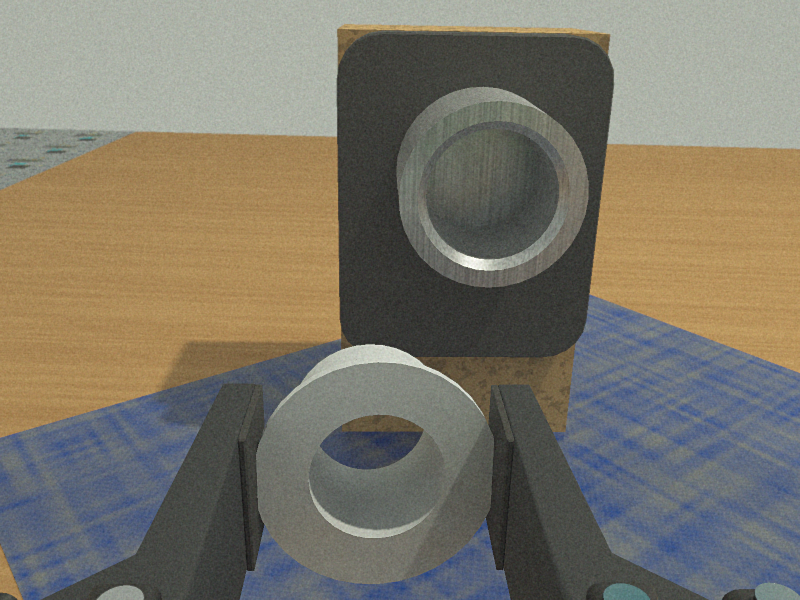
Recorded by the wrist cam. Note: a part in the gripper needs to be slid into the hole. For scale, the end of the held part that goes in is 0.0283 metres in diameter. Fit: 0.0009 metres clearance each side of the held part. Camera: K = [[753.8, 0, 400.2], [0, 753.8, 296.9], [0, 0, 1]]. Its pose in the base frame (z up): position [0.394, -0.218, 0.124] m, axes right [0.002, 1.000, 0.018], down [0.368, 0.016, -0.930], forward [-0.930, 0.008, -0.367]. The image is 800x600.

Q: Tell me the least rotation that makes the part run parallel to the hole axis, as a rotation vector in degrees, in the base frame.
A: [0, 6, -4]

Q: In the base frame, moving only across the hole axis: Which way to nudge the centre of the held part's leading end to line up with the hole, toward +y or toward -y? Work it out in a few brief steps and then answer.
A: Move to the right ≈ 33.0 mm, along [-0.02, 0.98, 0.21]
Move further from the camera ≈ -24.1 mm, along [0.00, 0.21, -0.98]
y: 33.0 × 0.98 + -24.1 × 0.21 = 27.3 mm
Answer: +y

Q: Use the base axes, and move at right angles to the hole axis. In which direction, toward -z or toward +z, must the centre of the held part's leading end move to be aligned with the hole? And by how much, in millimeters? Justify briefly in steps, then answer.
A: Move to the right ≈ 33.0 mm, along [-0.02, 0.98, 0.21]
Move further from the camera ≈ -24.1 mm, along [0.00, 0.21, -0.98]
z: 33.0 × 0.21 + -24.1 × -0.98 = 30.5 mm
Answer: +z, 30.5 mm

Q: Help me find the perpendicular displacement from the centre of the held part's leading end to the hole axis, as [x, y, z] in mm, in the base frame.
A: [-0.6, 27.2, 30.5]

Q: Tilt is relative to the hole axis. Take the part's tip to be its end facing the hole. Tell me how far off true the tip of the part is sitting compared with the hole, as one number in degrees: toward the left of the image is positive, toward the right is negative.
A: 5°

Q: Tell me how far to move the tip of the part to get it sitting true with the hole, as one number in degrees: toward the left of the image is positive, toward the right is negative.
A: -5°

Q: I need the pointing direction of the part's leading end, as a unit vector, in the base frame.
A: [-0.99, -0.10, -0.11]

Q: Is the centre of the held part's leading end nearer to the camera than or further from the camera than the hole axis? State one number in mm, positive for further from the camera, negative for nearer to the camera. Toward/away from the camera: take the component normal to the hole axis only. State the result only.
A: 24.1

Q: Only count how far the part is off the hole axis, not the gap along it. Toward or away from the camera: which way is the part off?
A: Away from the camera

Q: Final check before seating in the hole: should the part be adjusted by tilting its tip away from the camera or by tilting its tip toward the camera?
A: It should be adjusted by tilting its tip 5° toward the camera.
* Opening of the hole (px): (493, 198)
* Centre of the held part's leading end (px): (369, 417)
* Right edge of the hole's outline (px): (560, 185)
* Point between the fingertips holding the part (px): (376, 445)
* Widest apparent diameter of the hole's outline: 137 px
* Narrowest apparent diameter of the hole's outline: 129 px
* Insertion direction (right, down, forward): [-0.03, -0.37, 0.93]
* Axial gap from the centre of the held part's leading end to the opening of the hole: 43.2 mm
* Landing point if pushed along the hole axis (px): (371, 323)
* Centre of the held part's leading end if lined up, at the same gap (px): (529, 261)
